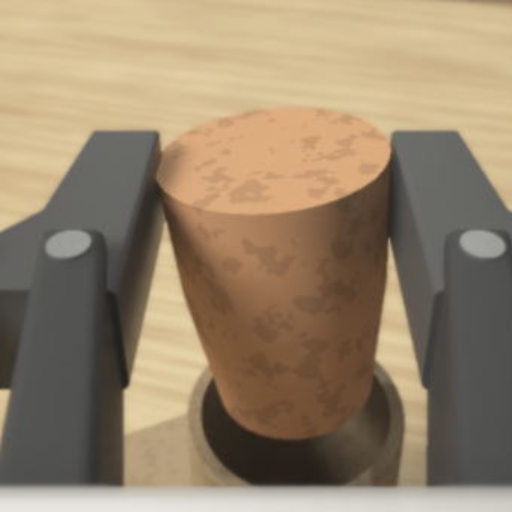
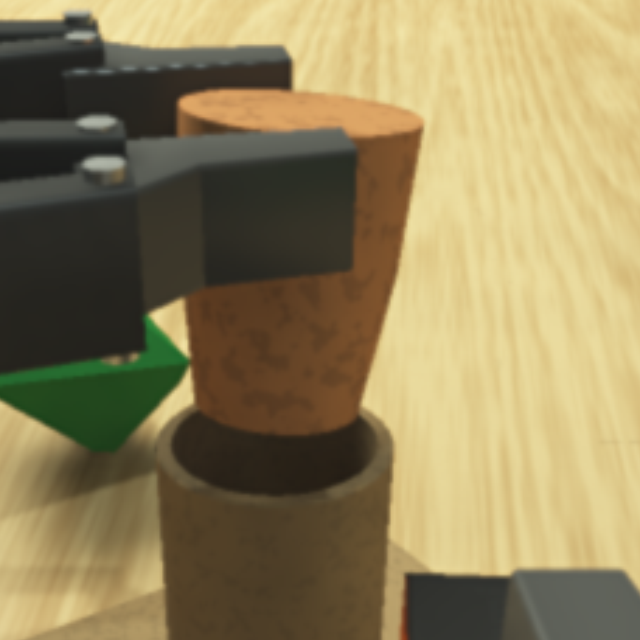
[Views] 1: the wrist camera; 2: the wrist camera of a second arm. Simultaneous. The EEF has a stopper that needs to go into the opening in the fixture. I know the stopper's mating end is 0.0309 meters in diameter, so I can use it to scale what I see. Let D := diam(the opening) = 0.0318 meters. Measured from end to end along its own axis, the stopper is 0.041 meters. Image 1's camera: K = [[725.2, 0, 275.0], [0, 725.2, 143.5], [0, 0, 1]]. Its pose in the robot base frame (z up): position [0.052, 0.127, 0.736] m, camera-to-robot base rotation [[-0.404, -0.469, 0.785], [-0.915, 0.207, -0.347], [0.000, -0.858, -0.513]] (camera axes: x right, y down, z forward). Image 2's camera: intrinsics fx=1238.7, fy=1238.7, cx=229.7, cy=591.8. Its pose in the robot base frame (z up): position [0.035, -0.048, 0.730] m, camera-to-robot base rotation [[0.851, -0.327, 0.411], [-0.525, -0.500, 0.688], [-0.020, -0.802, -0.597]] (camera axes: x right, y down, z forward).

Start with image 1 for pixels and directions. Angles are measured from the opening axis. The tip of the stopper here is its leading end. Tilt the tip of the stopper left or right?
Left
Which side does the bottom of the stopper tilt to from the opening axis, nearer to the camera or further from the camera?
Nearer
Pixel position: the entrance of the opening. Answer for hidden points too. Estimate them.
(295, 407)
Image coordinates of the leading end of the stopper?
(295, 378)
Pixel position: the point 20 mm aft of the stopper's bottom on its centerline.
(285, 278)
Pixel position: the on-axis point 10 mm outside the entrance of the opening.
(296, 365)
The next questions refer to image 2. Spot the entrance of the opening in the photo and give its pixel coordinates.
(274, 440)
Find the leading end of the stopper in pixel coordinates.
(276, 401)
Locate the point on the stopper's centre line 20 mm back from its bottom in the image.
(287, 269)
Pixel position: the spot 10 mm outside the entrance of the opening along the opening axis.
(274, 381)
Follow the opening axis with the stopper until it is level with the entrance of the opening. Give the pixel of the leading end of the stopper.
(276, 440)
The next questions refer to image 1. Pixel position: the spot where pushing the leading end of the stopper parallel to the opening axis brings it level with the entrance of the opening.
(294, 405)
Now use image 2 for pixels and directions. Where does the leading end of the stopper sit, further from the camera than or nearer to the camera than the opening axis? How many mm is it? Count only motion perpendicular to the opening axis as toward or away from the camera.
0 mm
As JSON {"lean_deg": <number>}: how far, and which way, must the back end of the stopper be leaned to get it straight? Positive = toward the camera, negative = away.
{"lean_deg": 6.1}
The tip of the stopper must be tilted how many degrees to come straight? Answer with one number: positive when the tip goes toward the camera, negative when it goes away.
-6.1°
